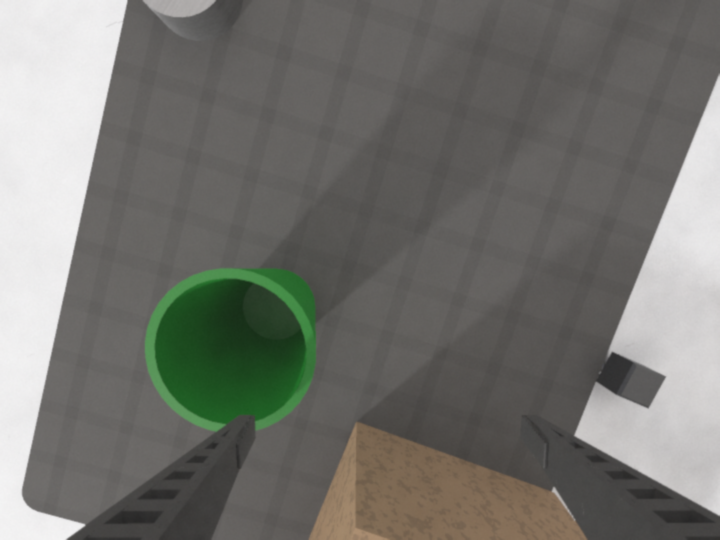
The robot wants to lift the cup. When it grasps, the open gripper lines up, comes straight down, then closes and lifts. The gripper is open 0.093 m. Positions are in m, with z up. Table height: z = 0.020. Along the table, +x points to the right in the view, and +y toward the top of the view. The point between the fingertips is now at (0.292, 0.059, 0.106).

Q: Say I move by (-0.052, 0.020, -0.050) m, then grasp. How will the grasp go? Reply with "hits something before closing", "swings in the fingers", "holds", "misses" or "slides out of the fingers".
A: holds

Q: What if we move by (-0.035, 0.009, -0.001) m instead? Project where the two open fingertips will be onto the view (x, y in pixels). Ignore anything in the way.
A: (157, 401) and (422, 401)

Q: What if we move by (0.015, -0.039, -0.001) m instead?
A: (301, 526) and (555, 526)
